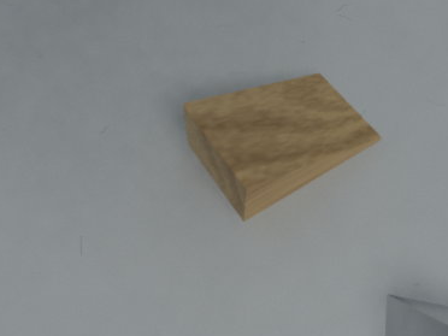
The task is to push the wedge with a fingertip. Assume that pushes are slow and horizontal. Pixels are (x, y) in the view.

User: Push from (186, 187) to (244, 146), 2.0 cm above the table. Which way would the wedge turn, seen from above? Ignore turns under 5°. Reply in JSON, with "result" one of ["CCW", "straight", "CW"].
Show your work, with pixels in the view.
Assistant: In the view, it goes mostly right.
The center of mass is at (267, 140). Projected to the push's height, it's at (268, 130).
The push's line passes through the center of mass.
Pushing right, through the center of mass, slides it with almost no turn.
Answer: {"result": "straight"}
